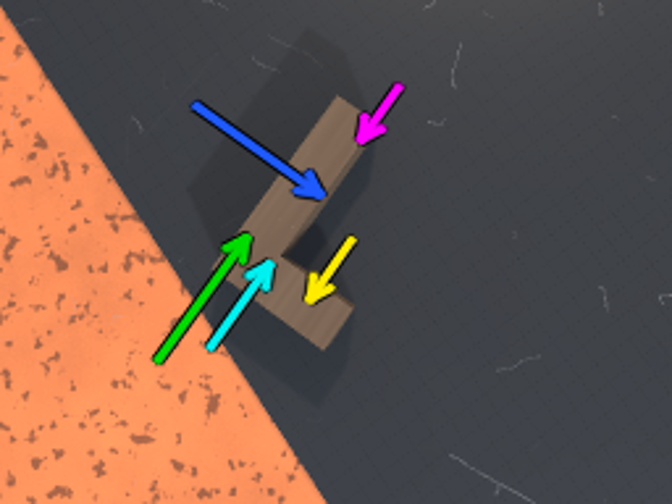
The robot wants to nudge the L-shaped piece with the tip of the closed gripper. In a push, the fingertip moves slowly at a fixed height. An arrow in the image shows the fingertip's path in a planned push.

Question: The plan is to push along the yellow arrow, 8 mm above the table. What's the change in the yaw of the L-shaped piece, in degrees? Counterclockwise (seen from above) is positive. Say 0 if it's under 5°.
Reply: -16
